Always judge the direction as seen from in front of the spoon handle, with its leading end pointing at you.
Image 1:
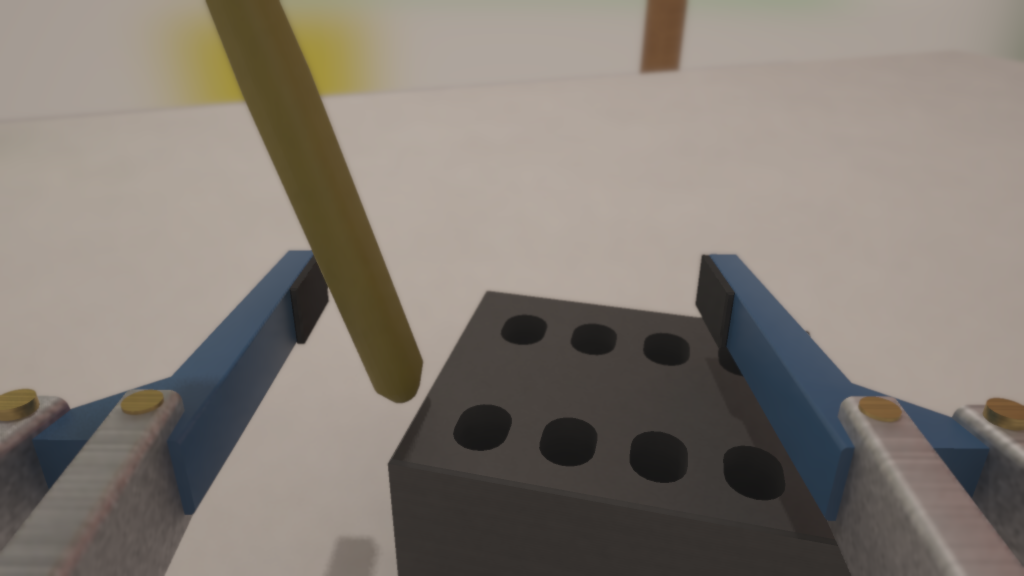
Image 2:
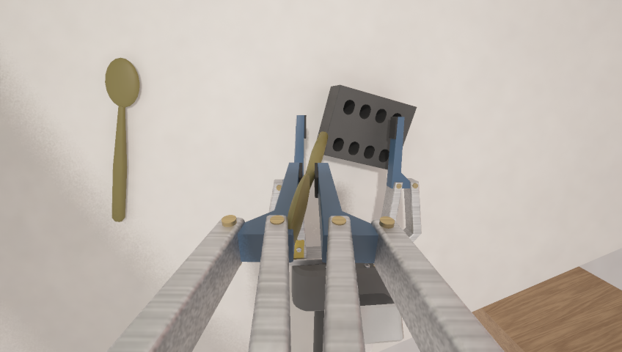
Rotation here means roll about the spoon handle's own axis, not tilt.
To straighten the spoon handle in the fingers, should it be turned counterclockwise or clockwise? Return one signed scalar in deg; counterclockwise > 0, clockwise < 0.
-11

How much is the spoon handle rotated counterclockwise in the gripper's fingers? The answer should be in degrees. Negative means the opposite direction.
11
